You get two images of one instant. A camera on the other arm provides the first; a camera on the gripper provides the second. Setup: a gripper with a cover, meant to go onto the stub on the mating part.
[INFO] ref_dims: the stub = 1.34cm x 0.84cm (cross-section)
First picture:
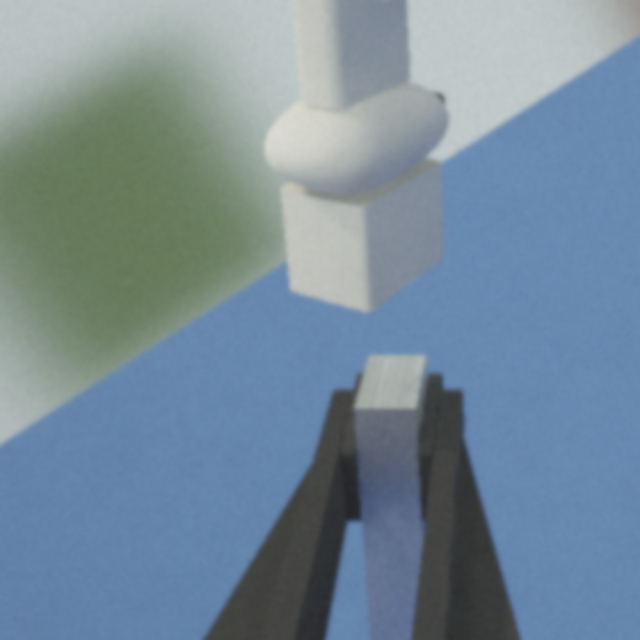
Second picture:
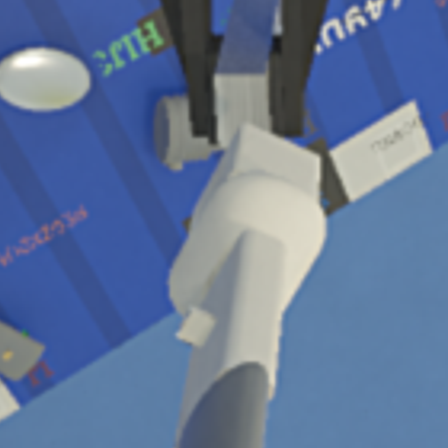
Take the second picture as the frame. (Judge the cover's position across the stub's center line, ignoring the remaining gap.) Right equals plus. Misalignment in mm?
4.5 mm
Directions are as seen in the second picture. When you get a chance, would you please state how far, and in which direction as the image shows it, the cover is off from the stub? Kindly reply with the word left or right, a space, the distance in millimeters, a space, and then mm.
right 4.5 mm
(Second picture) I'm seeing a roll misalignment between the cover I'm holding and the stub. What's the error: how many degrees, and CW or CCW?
28° CW
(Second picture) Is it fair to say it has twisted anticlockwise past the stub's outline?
No
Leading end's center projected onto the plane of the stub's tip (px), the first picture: (374,356)
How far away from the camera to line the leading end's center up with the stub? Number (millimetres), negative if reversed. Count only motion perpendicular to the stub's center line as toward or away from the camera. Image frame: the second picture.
-5.6
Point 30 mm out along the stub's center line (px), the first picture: (381,186)
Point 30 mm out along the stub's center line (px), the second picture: (224,201)
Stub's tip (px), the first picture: (391,380)
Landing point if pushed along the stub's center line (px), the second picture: (263,145)
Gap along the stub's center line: 13.7 mm
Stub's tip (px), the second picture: (241,112)
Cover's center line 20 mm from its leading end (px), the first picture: (361,143)
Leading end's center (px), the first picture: (370,274)
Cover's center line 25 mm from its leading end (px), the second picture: (244,269)
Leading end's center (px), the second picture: (256,185)
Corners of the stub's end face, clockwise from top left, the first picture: (369,355), (425,355), (415,408), (354,408)
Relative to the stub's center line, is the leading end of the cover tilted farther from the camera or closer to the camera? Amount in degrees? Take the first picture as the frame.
0 deg
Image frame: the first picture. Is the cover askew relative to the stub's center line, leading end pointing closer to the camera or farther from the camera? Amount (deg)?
0 deg
